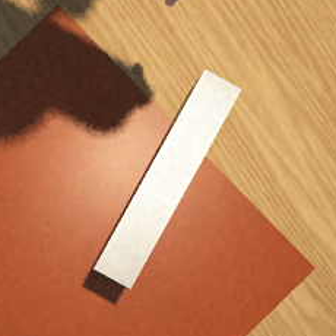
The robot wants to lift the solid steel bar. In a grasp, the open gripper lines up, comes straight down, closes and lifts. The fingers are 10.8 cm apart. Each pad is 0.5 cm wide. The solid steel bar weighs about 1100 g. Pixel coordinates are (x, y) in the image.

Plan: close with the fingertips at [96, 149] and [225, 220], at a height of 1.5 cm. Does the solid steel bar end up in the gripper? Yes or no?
Yes
